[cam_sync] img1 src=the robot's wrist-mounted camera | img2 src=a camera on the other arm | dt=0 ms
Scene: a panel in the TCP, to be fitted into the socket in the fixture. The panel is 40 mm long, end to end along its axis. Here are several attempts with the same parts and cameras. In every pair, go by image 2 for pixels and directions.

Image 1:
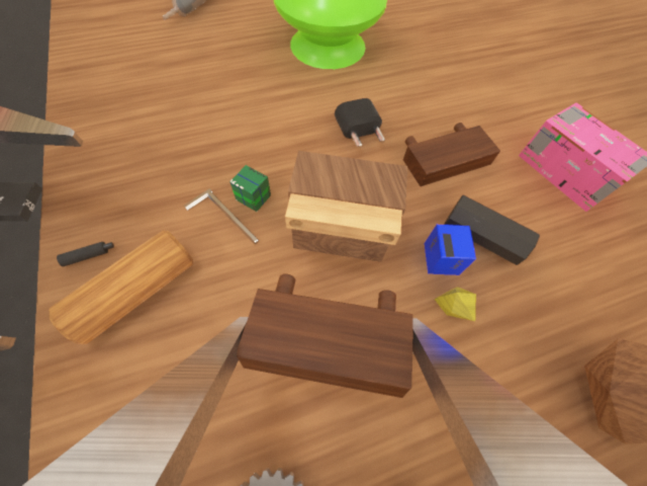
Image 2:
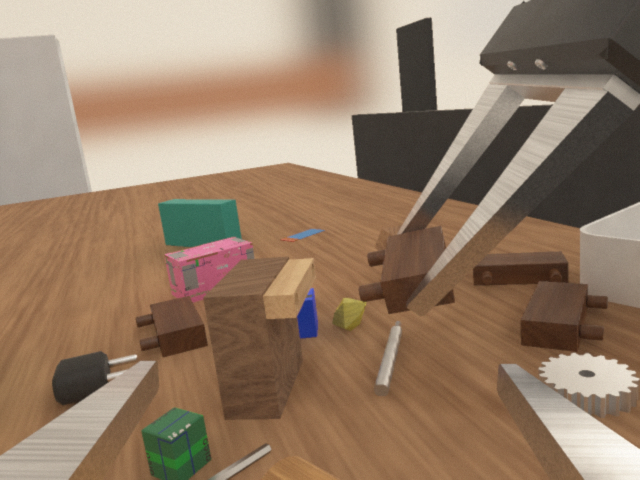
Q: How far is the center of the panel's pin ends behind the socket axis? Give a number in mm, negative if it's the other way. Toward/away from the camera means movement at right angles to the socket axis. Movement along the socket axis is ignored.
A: 0.8

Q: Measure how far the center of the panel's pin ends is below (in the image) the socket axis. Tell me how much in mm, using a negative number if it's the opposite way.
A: -2.8

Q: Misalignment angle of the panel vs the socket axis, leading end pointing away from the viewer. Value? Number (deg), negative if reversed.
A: 4

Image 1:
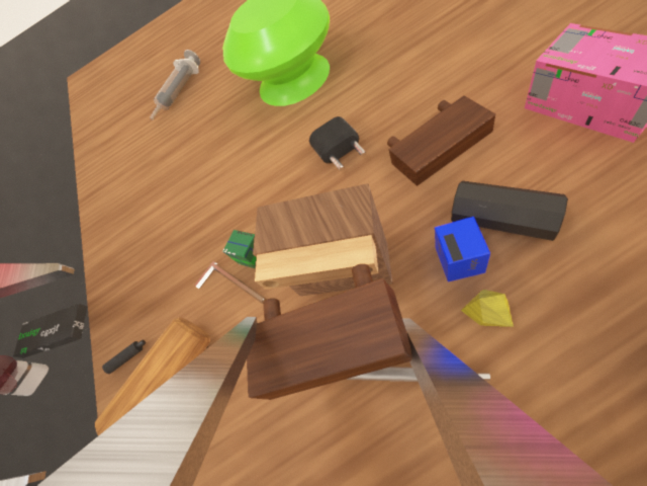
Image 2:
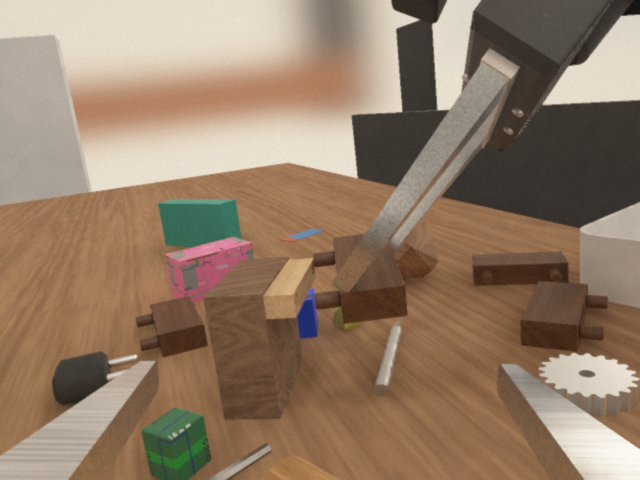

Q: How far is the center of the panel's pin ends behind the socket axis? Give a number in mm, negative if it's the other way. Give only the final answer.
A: -0.9

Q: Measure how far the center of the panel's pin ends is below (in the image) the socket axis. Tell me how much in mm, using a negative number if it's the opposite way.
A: -2.5

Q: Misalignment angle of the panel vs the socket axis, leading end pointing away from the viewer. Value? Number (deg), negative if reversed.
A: -8

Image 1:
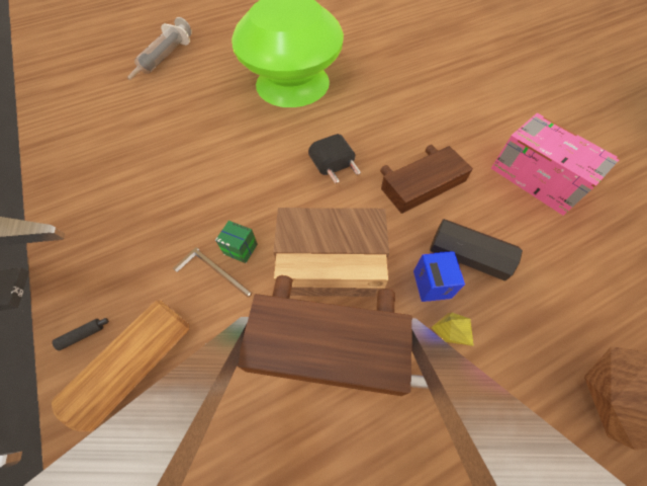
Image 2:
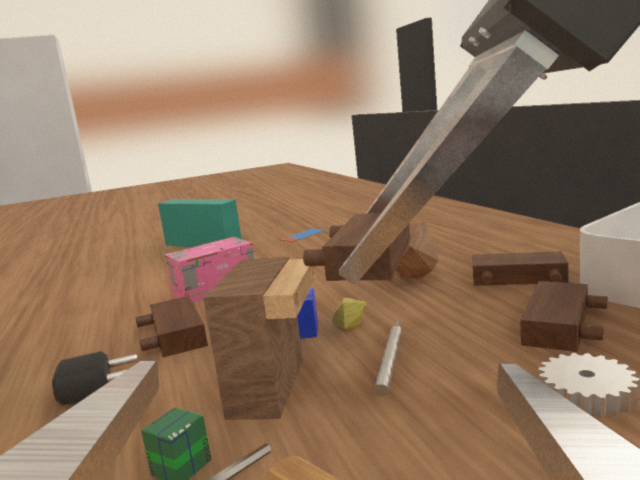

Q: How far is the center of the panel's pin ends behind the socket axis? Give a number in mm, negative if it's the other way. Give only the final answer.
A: -4.0

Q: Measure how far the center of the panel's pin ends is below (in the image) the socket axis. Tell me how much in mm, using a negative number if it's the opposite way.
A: -19.4

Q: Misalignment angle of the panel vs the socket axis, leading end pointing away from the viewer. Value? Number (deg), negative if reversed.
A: 7

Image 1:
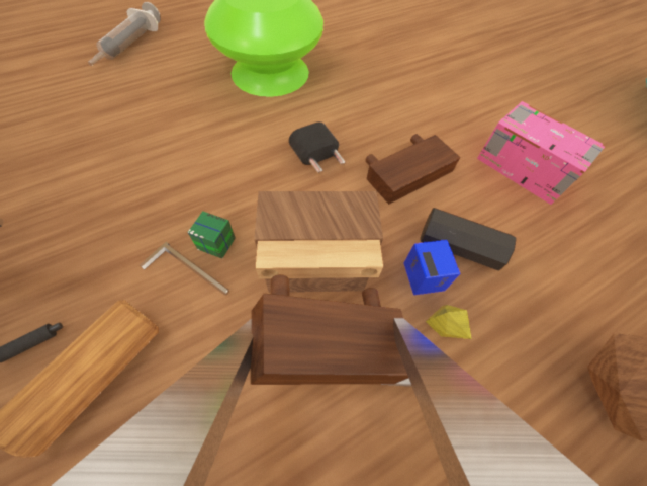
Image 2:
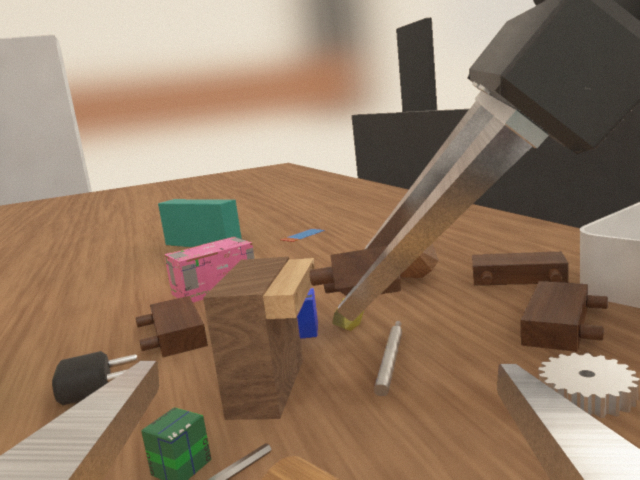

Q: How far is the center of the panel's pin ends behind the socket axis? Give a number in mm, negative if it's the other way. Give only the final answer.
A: 3.3

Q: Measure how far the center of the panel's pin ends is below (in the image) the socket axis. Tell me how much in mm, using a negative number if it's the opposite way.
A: -0.8

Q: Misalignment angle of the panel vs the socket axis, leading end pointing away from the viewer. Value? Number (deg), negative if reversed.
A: -3
